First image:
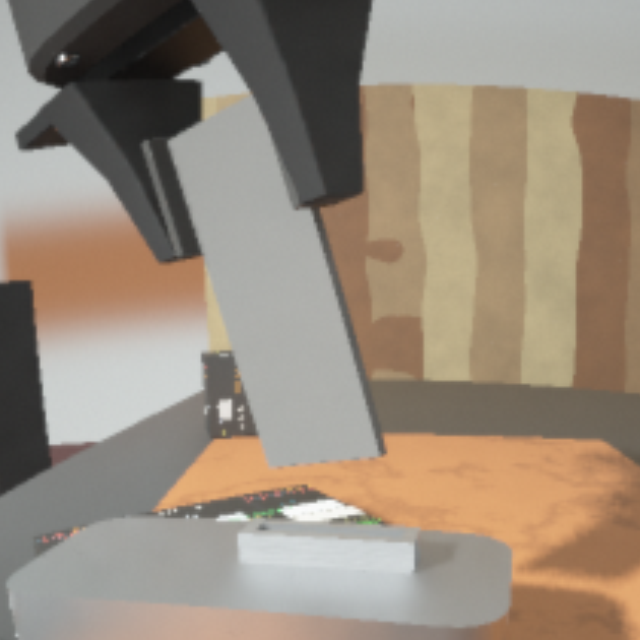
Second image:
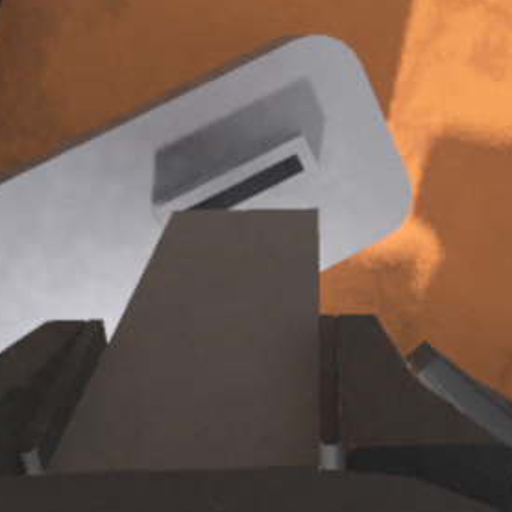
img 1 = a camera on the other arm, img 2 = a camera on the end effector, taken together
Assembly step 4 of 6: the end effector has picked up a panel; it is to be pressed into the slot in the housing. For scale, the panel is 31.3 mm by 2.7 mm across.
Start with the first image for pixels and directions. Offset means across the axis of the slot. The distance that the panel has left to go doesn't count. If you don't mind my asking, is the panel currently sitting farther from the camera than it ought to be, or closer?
closer
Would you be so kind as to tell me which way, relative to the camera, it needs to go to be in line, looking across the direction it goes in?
Away from the camera
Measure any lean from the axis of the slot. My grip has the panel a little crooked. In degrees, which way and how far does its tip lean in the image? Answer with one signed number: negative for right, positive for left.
-14°
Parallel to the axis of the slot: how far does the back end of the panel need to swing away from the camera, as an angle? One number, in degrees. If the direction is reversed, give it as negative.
-1
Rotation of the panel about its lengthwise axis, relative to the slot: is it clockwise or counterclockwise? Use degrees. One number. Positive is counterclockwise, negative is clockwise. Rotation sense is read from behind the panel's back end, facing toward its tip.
-23
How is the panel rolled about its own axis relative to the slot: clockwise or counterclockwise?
Clockwise
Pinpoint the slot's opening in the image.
(329, 529)
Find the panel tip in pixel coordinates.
(324, 461)
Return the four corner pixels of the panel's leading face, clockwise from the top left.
(269, 468), (276, 464), (387, 453), (380, 457)
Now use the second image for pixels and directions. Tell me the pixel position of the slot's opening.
(238, 193)
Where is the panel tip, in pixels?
(246, 214)
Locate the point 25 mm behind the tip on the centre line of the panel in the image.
(234, 266)
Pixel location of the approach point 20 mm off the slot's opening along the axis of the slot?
(247, 213)
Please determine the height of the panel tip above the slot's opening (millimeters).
16.1
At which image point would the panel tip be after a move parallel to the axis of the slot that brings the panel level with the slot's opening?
(239, 198)
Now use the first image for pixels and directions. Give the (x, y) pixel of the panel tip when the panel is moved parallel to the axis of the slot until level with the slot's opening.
(326, 531)
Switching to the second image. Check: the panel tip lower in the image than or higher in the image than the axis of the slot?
Lower
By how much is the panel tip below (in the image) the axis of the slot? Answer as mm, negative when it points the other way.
1.3
